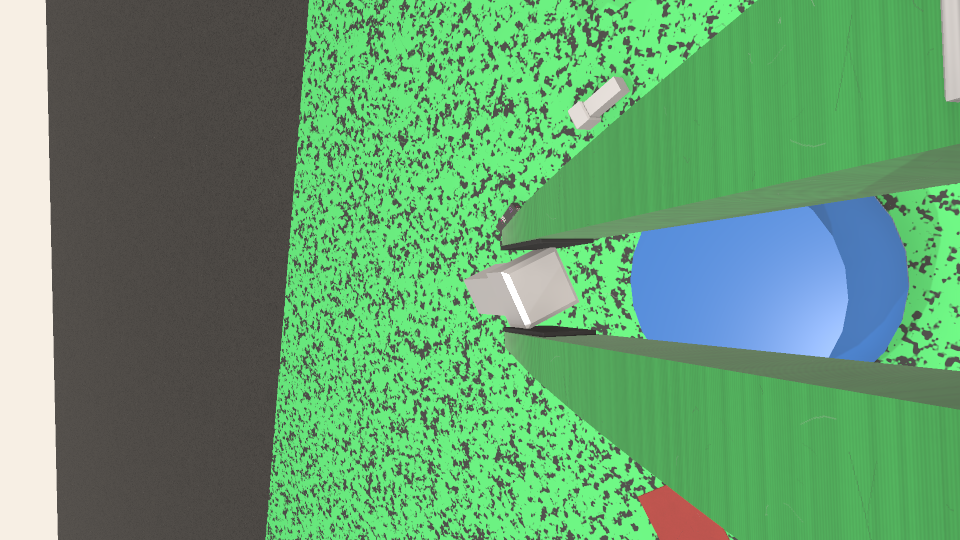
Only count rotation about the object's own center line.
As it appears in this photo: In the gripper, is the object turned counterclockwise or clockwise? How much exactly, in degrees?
24.1° counterclockwise
